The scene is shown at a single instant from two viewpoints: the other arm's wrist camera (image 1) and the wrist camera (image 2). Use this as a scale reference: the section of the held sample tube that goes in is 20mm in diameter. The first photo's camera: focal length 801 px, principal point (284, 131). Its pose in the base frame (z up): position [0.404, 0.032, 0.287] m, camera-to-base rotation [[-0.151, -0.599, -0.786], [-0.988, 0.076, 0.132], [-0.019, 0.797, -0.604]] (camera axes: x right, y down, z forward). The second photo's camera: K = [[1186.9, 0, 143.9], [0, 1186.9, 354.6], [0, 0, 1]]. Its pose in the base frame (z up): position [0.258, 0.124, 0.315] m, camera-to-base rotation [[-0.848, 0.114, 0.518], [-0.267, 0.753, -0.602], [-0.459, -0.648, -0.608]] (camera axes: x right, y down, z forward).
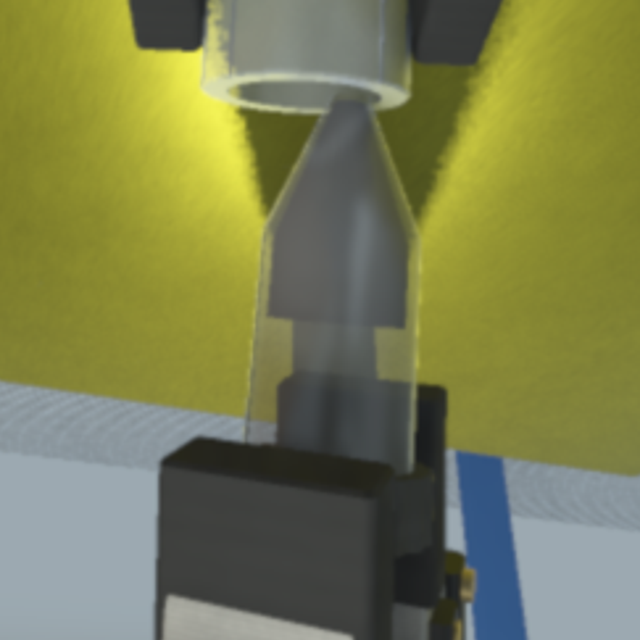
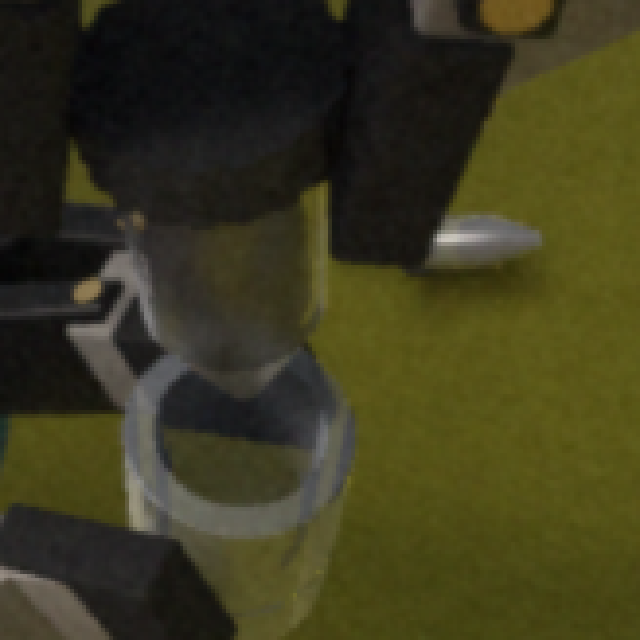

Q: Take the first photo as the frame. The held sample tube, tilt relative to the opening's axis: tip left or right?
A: Right

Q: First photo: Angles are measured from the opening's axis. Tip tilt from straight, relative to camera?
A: 6° away from the camera.

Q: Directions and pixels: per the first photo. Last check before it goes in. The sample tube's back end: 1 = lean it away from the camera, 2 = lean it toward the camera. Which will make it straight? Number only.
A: 1

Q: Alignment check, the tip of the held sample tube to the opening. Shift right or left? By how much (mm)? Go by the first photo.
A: 6.1 mm left

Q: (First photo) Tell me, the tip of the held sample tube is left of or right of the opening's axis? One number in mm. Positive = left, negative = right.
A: -6.1

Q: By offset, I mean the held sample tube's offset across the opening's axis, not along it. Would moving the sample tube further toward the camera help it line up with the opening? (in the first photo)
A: No

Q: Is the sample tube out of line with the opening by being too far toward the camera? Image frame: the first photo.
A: Yes
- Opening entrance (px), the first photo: (304, 96)
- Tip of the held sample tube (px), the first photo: (350, 98)
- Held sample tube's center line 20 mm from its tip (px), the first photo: (340, 251)
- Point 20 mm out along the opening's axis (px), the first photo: (297, 247)
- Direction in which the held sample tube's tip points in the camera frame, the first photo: [0.08, -0.97, 0.24]
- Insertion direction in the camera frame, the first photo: [0.05, -0.99, 0.14]
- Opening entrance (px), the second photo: (240, 428)
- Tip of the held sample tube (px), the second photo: (244, 381)
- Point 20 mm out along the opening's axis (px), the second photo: (248, 334)
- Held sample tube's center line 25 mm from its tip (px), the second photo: (228, 254)
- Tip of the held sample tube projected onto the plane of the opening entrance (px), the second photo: (244, 383)
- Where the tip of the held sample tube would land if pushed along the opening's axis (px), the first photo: (350, 95)
